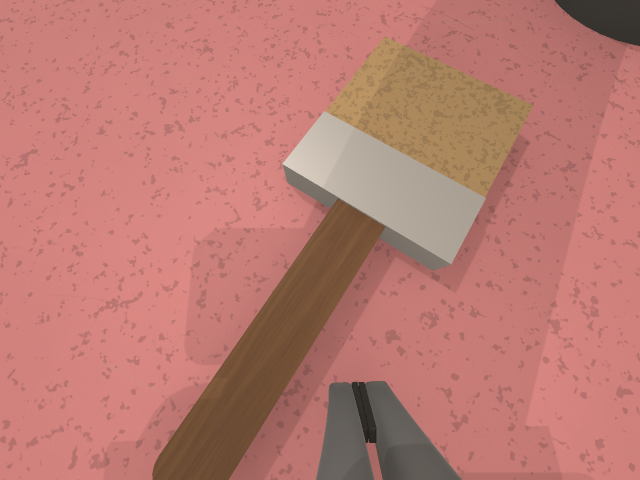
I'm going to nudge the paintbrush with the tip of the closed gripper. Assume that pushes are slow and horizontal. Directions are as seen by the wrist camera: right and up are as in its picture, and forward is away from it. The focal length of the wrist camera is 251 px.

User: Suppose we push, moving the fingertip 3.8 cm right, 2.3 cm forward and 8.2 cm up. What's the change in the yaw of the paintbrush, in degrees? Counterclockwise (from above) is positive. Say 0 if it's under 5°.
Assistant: 34

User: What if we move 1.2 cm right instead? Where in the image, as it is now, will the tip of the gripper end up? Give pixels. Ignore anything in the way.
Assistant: (398, 387)

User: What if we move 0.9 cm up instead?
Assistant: (357, 358)
